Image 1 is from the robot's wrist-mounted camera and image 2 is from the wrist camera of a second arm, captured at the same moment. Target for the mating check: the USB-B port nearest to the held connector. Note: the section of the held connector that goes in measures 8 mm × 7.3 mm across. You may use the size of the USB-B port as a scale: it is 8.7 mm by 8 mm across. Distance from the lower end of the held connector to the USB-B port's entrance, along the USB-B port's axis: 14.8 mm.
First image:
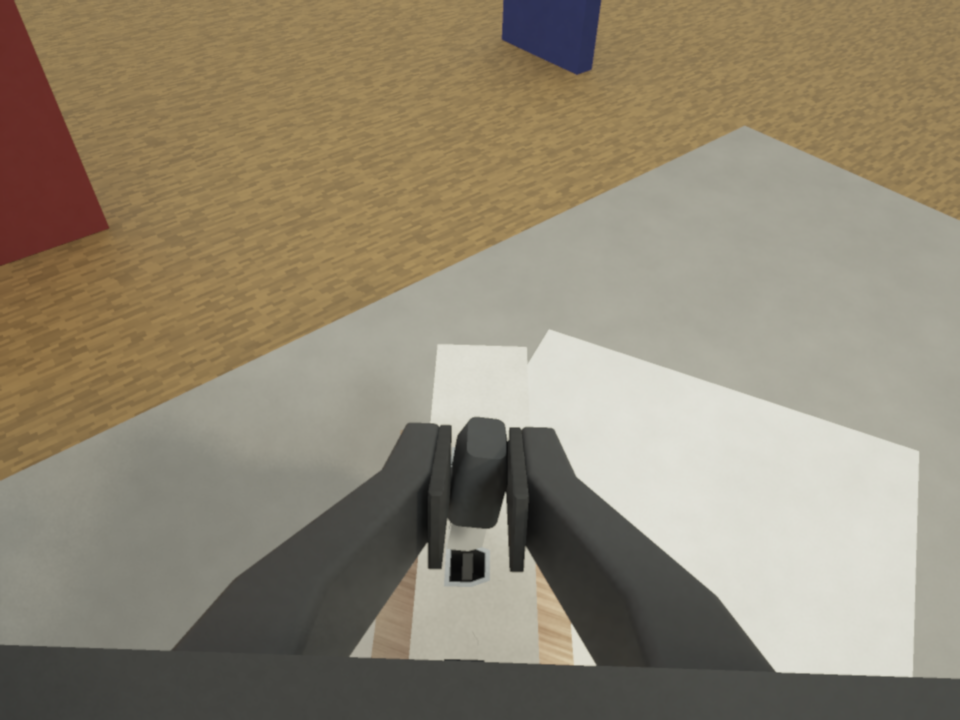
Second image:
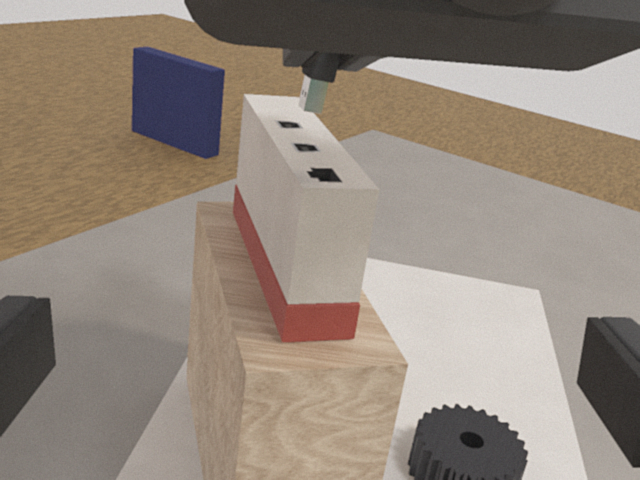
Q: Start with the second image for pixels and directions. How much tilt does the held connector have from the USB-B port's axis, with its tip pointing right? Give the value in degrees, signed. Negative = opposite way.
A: -5
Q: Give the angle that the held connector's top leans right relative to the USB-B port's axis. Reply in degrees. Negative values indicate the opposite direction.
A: 5
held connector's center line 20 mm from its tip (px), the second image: (322, 55)
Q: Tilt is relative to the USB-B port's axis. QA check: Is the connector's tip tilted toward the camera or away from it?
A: The tip is tilted 5° toward the camera.
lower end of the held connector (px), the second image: (310, 110)
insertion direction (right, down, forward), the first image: [-0.03, 0.71, 0.71]
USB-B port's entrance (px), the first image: (467, 564)
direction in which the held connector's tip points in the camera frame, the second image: [-0.22, 0.91, 0.34]
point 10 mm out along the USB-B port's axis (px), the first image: (468, 541)
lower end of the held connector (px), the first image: (465, 534)
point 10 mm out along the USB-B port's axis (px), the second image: (309, 122)
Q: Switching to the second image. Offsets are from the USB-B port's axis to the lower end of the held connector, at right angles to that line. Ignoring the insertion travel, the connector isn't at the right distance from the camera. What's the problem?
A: It's too close to the camera.
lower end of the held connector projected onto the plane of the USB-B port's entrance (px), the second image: (305, 148)
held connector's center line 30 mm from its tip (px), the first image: (486, 438)
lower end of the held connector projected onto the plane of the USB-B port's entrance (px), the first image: (464, 569)
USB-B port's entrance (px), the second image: (306, 147)
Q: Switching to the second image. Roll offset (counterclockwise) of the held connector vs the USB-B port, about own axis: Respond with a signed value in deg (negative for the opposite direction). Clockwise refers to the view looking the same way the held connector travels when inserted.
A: 0
